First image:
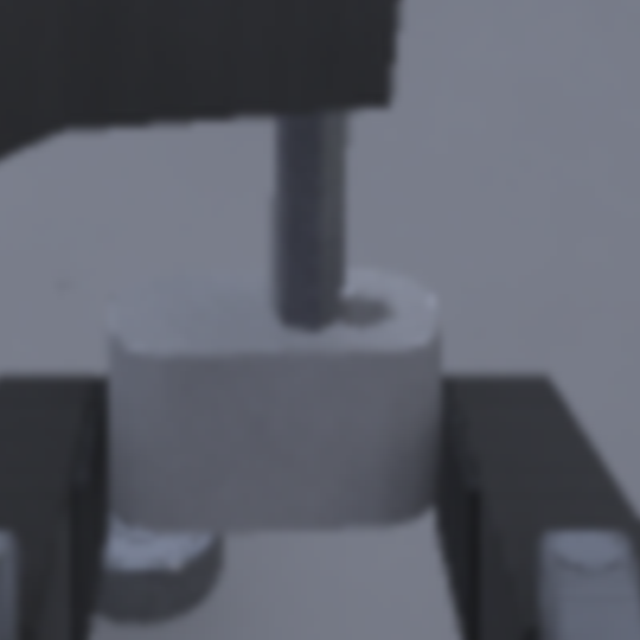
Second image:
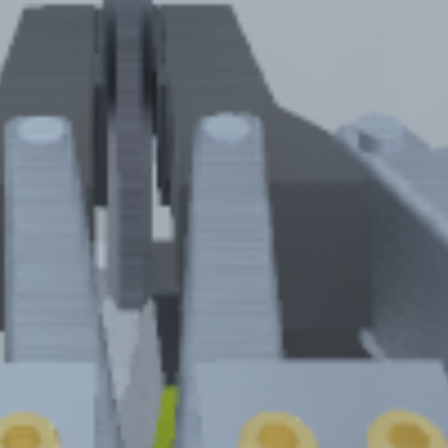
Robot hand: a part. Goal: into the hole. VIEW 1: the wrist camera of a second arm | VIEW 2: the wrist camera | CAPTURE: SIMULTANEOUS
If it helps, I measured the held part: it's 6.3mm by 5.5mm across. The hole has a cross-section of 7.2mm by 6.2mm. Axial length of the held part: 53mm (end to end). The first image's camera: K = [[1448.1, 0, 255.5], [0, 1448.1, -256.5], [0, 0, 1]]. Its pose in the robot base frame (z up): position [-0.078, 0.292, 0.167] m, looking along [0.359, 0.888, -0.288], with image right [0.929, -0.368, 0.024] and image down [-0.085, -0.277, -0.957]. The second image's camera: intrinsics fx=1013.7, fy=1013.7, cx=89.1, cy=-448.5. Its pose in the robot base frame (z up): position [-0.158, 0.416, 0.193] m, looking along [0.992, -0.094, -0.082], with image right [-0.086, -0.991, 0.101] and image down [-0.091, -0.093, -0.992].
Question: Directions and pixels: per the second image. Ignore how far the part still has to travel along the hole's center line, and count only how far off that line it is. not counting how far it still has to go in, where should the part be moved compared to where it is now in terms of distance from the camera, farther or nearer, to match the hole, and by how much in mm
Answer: farther, 7 mm
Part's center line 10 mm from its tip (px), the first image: [309, 209]
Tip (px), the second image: [130, 296]
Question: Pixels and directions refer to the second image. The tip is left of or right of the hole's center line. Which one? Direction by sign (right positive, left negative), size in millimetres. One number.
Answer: +5
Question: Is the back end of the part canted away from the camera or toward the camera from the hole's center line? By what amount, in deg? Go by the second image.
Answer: 2° toward
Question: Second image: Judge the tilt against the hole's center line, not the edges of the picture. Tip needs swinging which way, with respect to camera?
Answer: Toward the camera.
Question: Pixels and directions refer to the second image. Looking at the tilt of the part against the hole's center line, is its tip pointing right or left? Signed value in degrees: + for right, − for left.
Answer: -7
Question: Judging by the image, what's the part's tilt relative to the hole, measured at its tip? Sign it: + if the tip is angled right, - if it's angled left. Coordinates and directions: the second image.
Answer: -7°
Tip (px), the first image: [307, 315]
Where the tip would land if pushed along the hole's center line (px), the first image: [307, 344]
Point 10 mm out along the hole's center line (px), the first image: [357, 201]
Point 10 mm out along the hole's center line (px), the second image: [82, 213]
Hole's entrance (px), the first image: [356, 307]
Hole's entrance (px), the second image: [91, 282]
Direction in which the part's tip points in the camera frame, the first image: [-0.01, 0.98, 0.18]
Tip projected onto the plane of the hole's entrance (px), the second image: [132, 314]
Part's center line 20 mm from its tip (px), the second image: [129, 152]
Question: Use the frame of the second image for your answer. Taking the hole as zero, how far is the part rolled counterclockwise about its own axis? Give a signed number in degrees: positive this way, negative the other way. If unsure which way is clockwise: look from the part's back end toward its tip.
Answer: +12
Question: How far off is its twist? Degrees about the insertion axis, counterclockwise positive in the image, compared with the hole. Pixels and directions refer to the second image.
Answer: +12
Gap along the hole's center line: 3 mm
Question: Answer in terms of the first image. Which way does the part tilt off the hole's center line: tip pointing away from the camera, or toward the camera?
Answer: Away
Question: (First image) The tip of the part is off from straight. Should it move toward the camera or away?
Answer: toward
